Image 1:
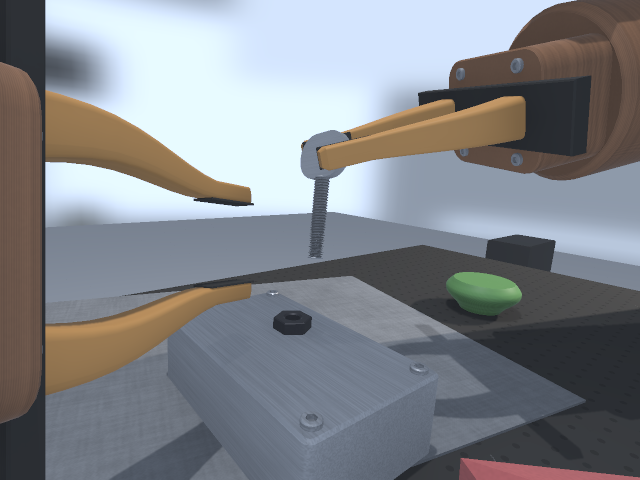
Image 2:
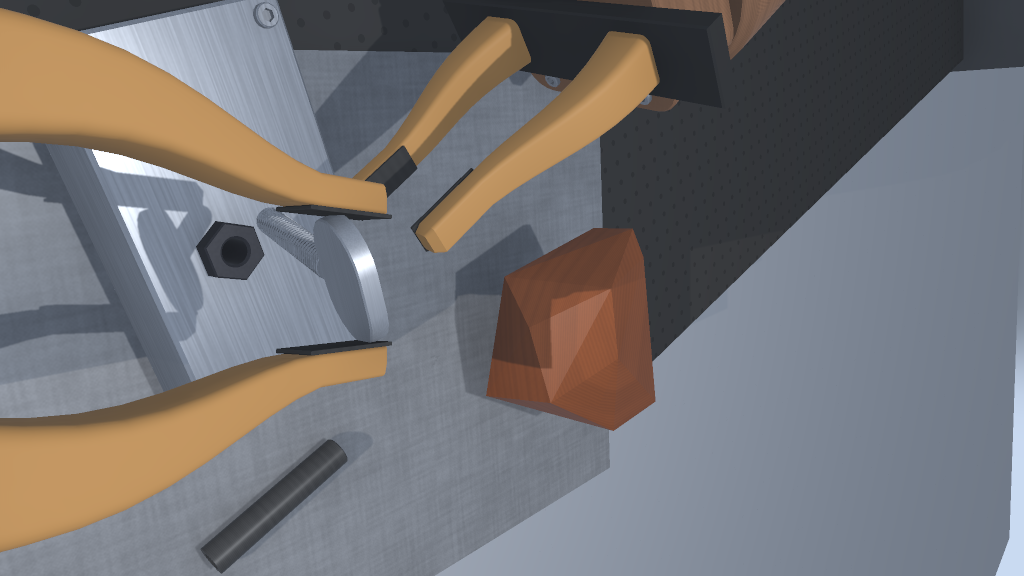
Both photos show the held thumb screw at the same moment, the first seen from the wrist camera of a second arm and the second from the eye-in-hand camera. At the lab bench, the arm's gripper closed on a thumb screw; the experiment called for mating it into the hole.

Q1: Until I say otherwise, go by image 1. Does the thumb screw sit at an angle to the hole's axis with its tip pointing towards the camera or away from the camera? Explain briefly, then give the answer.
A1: If it were straight, the thumb screw would be seen about 76° from end-on
It's seen about 90° from end-on
Its tail end leans 90 - 76 = 14° away from the camera, so its tip points towards the camera
Final answer: towards

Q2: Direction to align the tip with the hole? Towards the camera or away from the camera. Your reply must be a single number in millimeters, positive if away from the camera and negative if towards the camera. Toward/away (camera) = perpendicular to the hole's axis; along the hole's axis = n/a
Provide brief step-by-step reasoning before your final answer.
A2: Image 1: tip at [315, 258], hole at [292, 316]
Image 2: tip at [269, 219], hole at [235, 251]
Let g be the gap along the axis, d the offset away from image 1's camera, and s the offset to the right in image 1
s ≈ 7.6 mm
In image 1 it looks 21.7 mm out along the axis: 0.93 g + 0.38 d - 0.01 s = 21.7
In image 2 it looks -8.2 mm across the axis (down is positive): 1.0 d - 0.08 s = -8.2
Solving: g = 26.5 mm, d = -7.6 mm
Final answer: 7.6

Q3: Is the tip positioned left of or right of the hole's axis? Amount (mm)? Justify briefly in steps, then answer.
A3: Tip at [315, 258], hole at [292, 316]
Gap along the axis ≈ 26.7 mm
Pushed straight in, it lands at [311, 324]
Its miss has a component of 19.0 px right
Scale that way ≈ 2.5 px/mm
Offset = 19.0 / 2.5 = 7.6 mm
Final answer: right, 7.6 mm

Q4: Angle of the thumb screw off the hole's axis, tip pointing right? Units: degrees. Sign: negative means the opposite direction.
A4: -2
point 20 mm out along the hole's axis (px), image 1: [294, 269]
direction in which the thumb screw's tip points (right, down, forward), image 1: [-0.09, 0.99, -0.05]
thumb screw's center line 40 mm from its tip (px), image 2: [352, 281]
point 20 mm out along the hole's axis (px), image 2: [275, 259]
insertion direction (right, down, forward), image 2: [-0.71, -0.12, 0.69]
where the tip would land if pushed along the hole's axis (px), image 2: [215, 213]
